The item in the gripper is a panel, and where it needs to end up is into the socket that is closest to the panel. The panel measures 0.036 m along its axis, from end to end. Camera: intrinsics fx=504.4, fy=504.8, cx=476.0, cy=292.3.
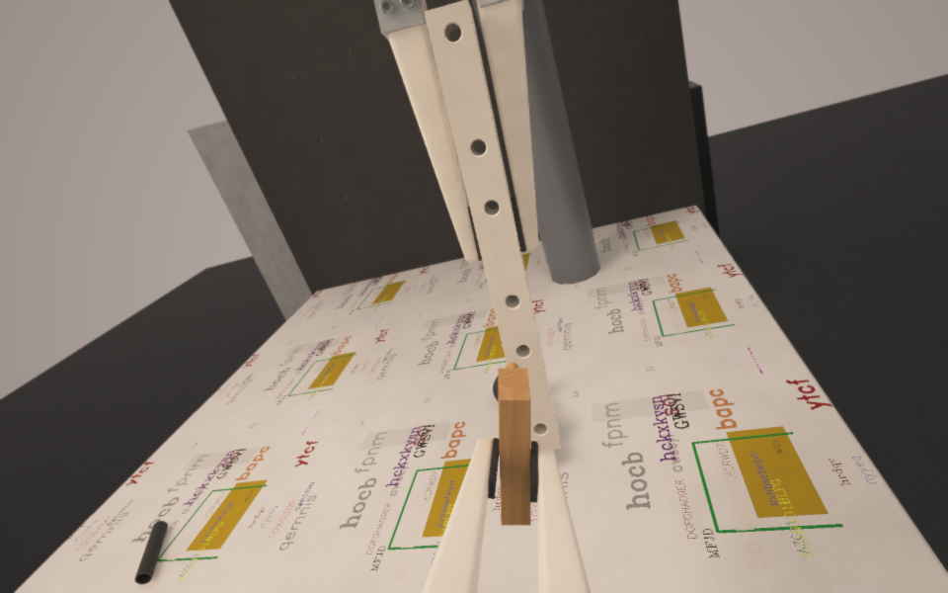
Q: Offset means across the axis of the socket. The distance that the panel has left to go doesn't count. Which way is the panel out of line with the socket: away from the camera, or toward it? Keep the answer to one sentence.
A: It is out of line away from the camera.

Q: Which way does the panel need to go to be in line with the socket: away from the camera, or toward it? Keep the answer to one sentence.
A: It needs to go toward the camera.

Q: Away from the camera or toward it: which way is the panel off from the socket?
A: away

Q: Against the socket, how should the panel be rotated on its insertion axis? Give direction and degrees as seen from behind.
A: Anticlockwise 11.0°

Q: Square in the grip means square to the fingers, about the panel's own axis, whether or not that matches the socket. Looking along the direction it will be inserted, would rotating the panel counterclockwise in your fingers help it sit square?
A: No

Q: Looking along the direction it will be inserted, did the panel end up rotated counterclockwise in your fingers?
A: Yes

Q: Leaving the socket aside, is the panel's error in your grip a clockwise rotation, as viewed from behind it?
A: No

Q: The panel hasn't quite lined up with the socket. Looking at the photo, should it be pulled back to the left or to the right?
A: It should be pulled back to the right.

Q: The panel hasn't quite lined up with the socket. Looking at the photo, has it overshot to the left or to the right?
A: It has overshot to the left.
